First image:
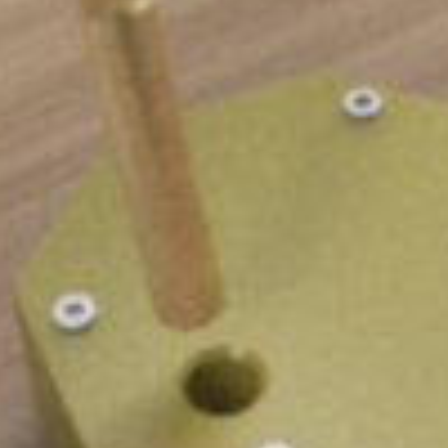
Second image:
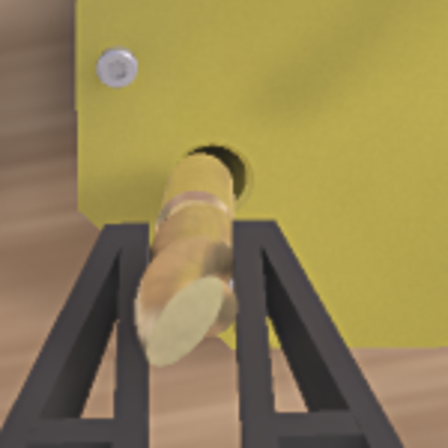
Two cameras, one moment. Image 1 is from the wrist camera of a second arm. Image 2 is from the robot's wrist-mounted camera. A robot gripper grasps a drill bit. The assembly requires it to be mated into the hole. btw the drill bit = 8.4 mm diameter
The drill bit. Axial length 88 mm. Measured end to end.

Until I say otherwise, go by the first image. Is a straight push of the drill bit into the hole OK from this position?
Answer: No. Swing the drill bit's back end 8° right and 20° toward the camera, pivoting on its leading end. Move the drill bit 0.0028 m right and 0.0029 m toward the camera. Then guide it straight in.

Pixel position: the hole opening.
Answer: (223, 380)

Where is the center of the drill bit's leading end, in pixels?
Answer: (193, 315)

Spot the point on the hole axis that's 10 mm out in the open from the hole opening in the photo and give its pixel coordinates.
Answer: (218, 324)

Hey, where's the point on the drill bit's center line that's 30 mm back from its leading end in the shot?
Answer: (133, 79)

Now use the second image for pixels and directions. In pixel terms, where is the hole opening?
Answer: (212, 180)

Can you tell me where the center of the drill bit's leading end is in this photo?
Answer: (200, 187)

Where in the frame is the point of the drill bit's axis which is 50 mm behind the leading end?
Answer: (193, 247)

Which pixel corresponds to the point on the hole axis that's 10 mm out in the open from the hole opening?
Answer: (214, 218)

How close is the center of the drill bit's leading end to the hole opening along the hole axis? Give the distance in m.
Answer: 0.0087 m

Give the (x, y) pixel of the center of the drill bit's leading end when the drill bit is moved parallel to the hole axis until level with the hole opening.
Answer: (199, 155)

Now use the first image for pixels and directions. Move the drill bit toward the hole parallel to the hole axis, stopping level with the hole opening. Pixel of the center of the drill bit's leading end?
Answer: (197, 364)

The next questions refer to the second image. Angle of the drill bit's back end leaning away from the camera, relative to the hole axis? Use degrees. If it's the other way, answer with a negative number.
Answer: -21

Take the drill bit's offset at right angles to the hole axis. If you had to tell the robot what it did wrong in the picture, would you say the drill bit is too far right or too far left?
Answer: I'd say it's too far left.

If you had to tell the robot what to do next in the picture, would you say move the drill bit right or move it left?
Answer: I'd say move it right.
